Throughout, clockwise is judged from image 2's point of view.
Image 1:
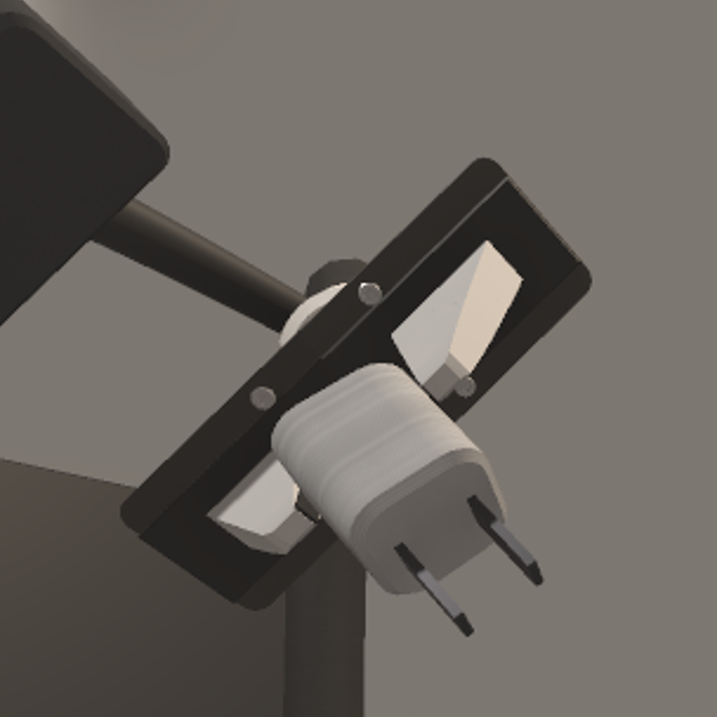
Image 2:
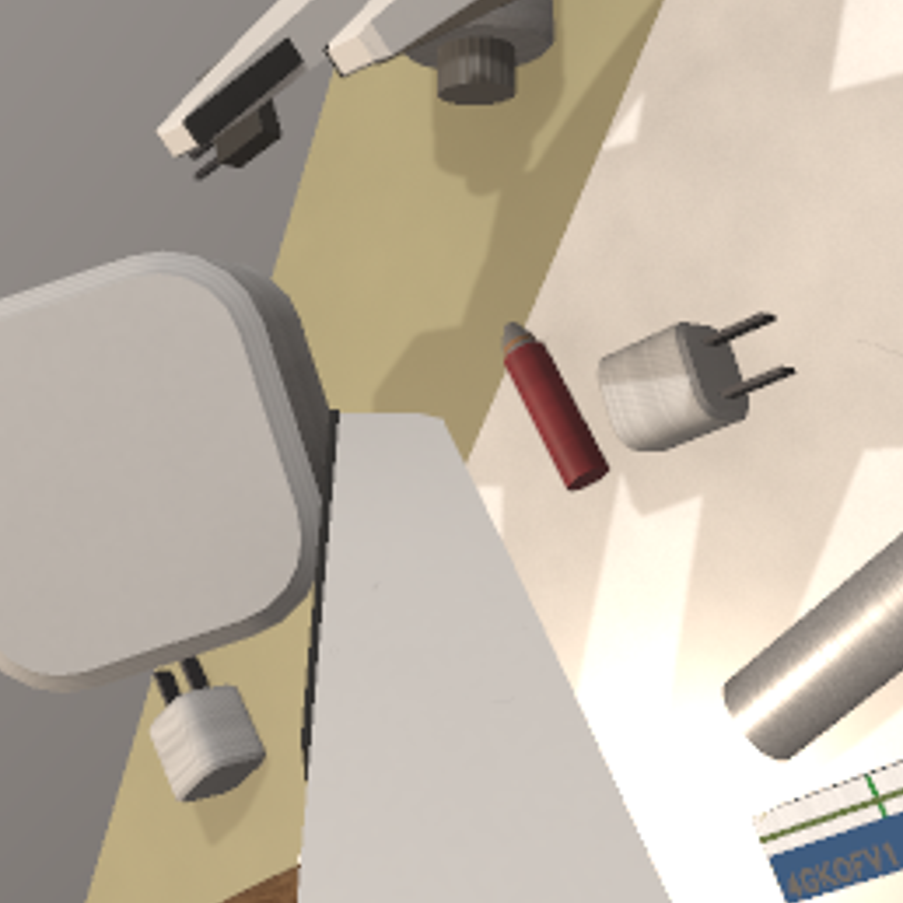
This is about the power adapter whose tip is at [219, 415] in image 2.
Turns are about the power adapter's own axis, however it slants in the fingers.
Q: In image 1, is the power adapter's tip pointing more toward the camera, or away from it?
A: toward
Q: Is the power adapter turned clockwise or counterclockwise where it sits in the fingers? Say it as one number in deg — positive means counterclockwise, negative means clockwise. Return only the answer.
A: 18
